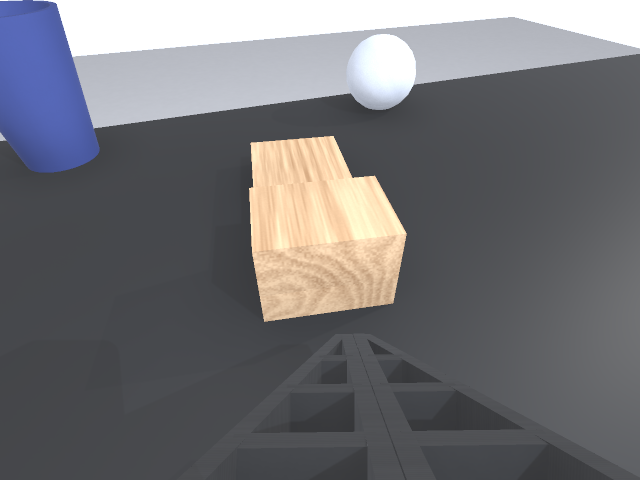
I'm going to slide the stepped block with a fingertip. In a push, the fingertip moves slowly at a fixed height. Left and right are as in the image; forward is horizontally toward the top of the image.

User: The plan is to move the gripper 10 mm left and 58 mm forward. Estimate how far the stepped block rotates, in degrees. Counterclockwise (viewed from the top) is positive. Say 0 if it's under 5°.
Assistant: 0

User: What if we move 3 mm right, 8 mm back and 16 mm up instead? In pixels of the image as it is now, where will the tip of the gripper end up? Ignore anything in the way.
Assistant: (369, 352)

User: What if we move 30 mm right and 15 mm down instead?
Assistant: (441, 379)

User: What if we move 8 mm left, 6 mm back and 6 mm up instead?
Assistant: (327, 363)
